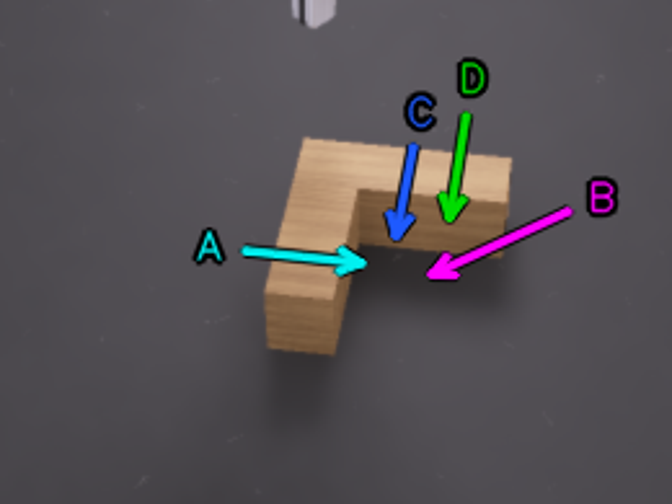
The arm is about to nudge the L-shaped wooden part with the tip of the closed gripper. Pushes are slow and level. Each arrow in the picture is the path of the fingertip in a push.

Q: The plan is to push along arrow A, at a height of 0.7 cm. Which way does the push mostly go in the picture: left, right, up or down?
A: right

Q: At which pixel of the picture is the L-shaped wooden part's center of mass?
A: [365, 226]

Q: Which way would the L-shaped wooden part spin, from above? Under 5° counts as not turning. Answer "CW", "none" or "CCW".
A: CCW
